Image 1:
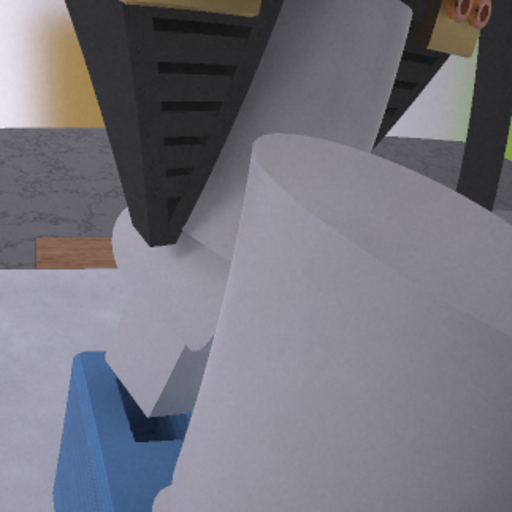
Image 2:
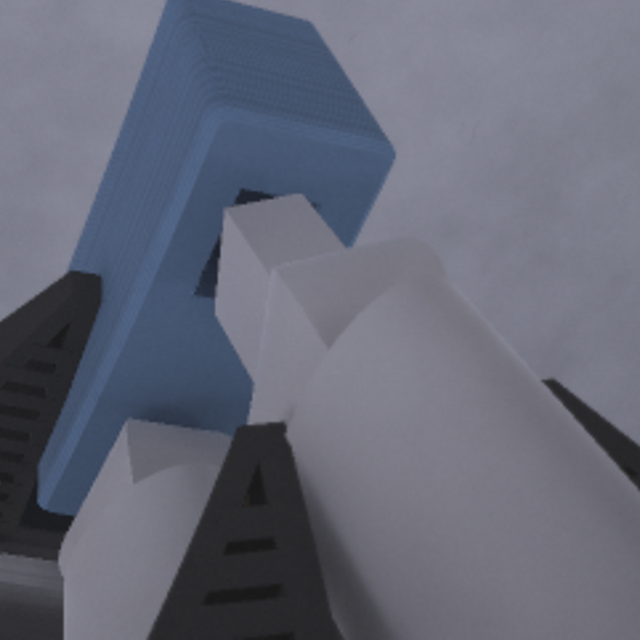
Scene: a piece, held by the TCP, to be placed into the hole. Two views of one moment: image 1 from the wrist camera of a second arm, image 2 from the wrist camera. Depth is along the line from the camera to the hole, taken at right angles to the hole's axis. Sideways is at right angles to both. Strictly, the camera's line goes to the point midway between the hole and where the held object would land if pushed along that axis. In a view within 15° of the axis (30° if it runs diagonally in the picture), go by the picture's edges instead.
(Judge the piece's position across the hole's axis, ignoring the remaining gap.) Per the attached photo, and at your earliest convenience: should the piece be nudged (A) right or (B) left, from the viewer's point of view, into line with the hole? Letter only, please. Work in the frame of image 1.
A
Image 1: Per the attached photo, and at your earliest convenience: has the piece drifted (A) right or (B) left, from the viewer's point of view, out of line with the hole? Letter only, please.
B
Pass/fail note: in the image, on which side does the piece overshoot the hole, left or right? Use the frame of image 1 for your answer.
Left
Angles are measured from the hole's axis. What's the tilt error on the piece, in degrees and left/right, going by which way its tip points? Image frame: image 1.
12° left
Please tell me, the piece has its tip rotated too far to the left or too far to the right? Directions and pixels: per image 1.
Too far to the left.
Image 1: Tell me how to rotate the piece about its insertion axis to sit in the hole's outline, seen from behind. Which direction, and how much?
Clockwise, 17 degrees
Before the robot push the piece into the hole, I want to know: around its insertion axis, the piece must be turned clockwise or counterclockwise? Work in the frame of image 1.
Clockwise
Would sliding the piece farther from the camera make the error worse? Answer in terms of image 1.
Yes
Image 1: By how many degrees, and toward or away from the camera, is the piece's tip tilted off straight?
6 degrees, toward the camera.
